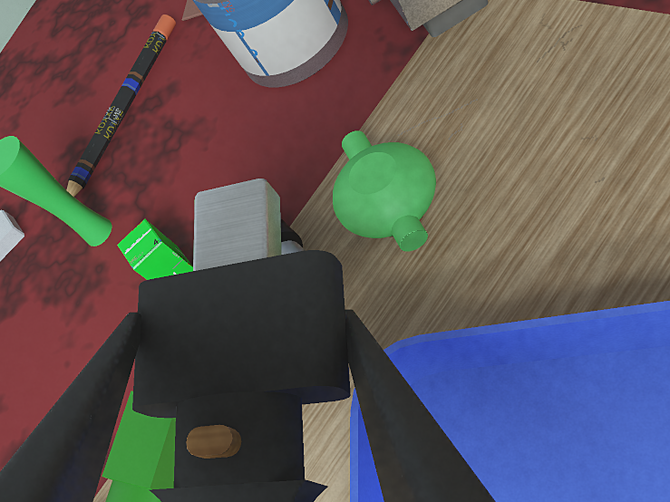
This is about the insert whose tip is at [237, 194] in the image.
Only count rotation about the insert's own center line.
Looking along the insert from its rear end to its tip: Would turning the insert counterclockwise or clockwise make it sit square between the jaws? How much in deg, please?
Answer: clockwise, 23°
